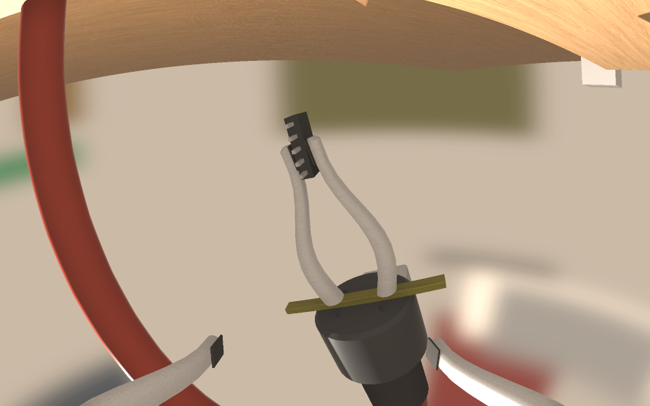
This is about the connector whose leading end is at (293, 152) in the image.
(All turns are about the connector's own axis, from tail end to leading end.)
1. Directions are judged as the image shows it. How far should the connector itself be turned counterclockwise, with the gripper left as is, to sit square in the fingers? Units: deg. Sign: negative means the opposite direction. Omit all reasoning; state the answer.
6.5

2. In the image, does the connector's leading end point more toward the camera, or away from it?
toward
